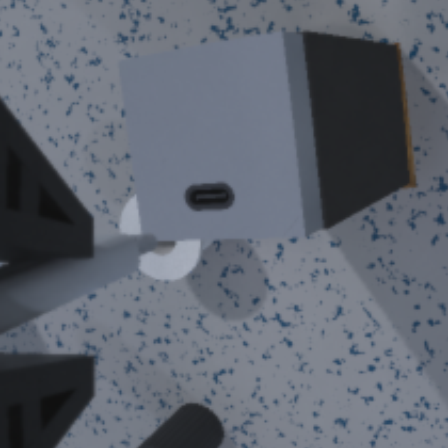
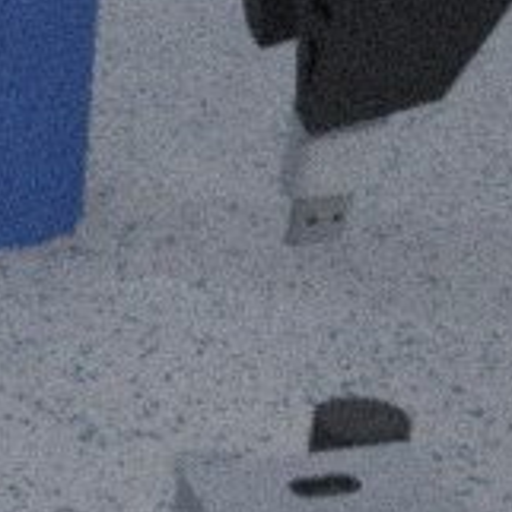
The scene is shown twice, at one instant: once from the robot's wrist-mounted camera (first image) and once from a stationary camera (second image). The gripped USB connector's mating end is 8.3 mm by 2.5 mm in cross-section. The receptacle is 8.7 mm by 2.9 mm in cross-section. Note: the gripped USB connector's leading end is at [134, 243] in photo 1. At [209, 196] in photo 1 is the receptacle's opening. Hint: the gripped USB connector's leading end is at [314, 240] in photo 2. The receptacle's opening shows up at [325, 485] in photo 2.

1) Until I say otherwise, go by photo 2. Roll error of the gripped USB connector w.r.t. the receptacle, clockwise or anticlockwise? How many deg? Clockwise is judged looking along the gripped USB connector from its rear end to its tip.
3° anticlockwise
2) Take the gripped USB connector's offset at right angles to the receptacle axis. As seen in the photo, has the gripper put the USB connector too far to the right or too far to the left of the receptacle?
It has put it too far to the left.
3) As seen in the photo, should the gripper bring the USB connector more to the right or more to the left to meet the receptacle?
It should bring it more to the right.
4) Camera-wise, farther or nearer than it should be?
Nearer
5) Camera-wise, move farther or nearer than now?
Farther
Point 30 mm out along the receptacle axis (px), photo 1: [114, 228]
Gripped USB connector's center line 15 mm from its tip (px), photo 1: [66, 270]
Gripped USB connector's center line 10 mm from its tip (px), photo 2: [329, 163]
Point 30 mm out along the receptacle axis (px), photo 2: [370, 293]
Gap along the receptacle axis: 37.8 mm
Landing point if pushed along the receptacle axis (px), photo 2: [262, 490]
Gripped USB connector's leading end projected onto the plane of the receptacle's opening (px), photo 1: [252, 199]
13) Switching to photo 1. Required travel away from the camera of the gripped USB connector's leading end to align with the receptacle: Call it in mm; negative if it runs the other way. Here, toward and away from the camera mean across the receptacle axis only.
8.8
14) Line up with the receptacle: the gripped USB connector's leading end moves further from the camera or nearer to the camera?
Further
